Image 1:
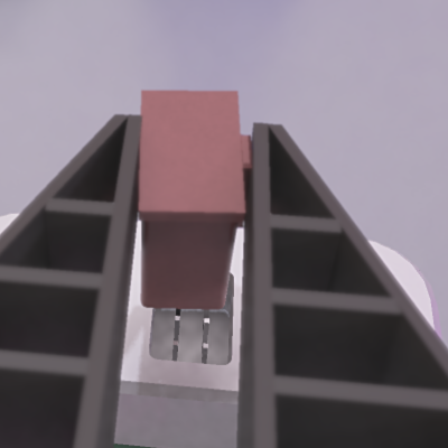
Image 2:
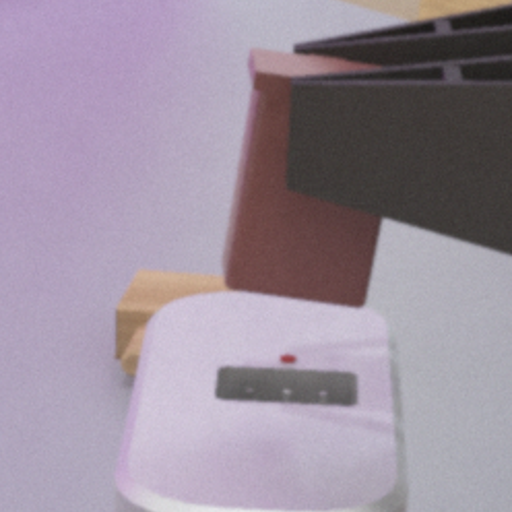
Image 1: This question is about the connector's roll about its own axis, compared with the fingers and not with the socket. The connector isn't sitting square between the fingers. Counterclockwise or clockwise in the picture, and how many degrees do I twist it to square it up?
Clockwise, 4°
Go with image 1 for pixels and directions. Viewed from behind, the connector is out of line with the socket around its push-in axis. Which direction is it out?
Counterclockwise
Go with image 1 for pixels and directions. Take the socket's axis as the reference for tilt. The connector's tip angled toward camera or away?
away
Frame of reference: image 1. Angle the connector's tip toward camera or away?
toward
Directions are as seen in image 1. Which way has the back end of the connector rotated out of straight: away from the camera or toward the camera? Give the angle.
Toward the camera, 7°
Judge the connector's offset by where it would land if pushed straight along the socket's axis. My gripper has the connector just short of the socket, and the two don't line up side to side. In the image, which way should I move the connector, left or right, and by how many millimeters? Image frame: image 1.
Right, 2.0 mm
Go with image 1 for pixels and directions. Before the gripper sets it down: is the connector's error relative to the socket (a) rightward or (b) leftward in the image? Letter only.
b
